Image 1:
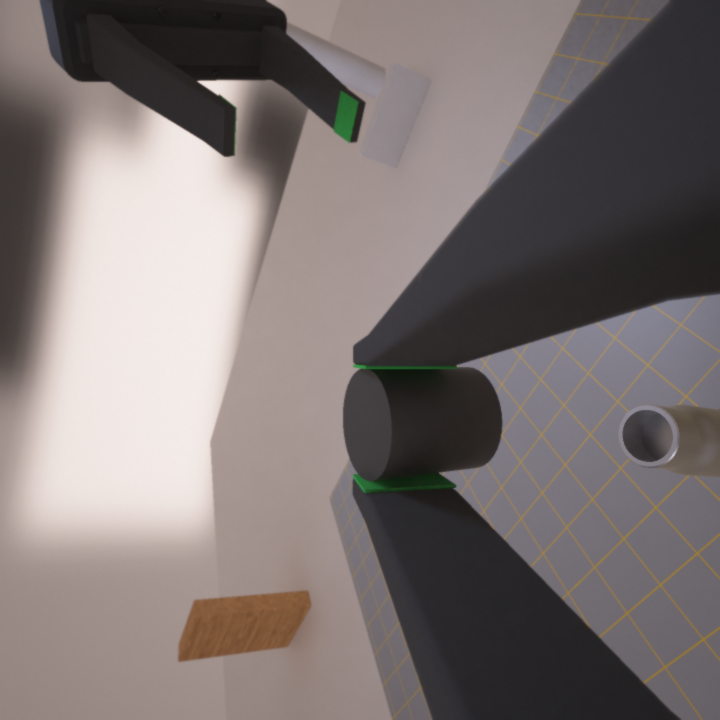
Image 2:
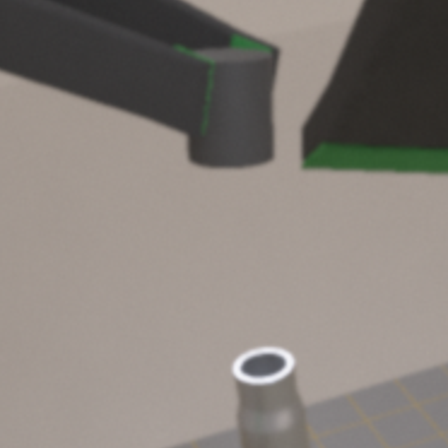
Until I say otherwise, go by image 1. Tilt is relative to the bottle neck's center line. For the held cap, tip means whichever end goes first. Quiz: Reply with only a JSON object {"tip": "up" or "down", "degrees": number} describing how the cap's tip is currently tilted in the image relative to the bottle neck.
{"tip": "up", "degrees": 7.9}
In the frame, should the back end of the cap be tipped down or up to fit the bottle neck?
up
